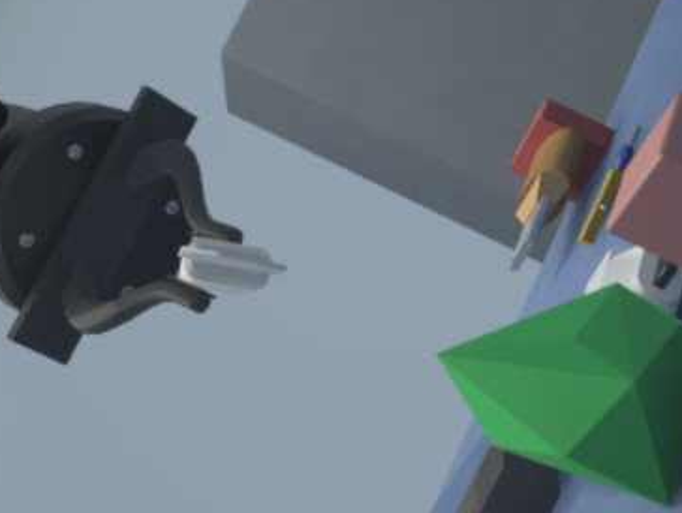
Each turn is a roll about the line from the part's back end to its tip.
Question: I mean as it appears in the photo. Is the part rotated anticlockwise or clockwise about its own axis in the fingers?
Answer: anticlockwise
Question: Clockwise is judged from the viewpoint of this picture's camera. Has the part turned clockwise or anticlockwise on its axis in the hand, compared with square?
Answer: anticlockwise
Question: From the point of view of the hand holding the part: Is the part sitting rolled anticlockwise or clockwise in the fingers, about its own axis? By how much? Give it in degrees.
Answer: clockwise, 16 deg
